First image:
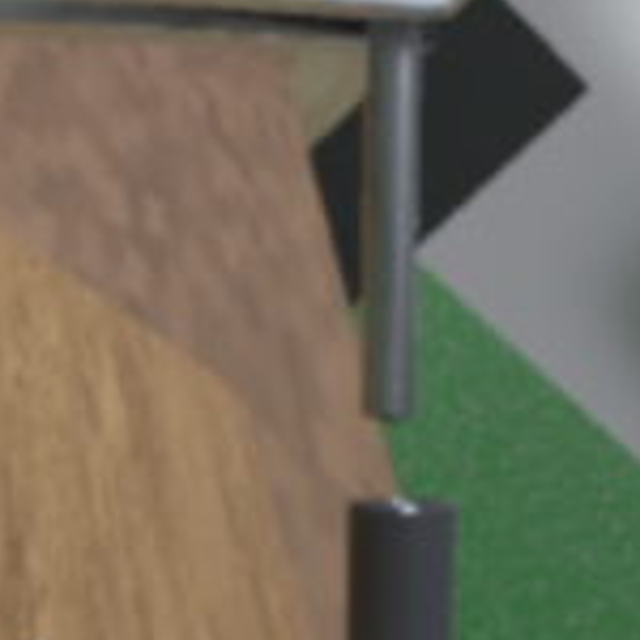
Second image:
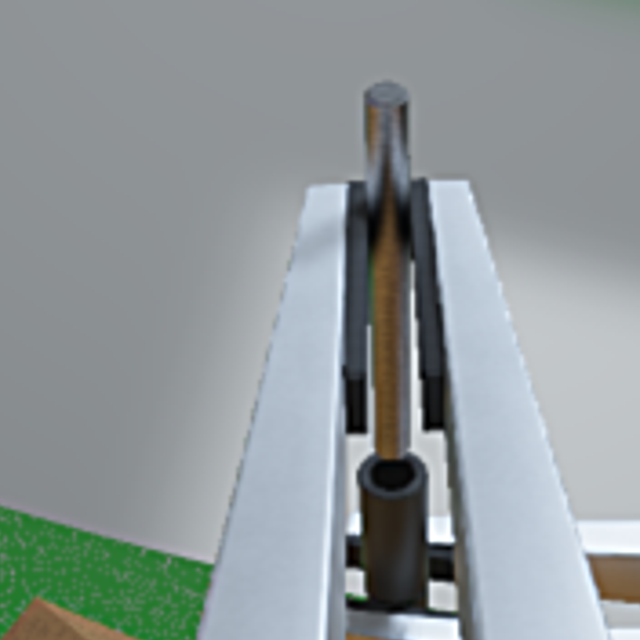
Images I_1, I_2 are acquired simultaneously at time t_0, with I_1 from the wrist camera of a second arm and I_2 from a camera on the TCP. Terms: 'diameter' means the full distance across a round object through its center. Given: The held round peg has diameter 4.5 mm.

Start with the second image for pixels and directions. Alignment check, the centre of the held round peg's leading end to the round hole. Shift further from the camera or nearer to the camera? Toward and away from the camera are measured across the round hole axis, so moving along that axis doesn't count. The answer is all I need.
further

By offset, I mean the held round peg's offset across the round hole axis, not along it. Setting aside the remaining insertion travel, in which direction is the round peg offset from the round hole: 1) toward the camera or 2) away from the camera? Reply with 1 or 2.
1

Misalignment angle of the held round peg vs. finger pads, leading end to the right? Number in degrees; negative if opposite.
-1
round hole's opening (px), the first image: [401, 501]
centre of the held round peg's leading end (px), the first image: [386, 420]
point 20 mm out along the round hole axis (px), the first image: [405, 262]
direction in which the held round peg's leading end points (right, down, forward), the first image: [-0.02, 1.00, -0.03]
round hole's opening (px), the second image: [392, 472]
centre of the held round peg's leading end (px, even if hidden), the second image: [391, 448]
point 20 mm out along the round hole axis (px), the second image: [388, 370]
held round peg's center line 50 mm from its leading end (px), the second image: [386, 127]
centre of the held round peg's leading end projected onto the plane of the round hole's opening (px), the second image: [393, 480]
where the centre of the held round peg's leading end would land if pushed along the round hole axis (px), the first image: [385, 501]
